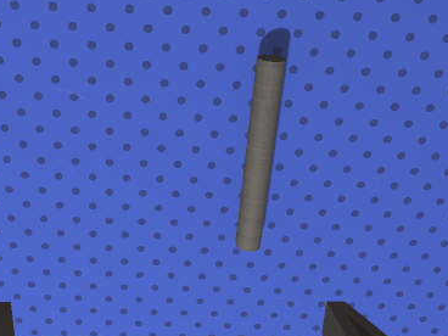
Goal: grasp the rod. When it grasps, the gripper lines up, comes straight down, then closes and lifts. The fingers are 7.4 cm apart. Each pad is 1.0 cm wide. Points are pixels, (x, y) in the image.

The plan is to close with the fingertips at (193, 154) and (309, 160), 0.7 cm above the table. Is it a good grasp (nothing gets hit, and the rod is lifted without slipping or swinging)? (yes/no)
yes
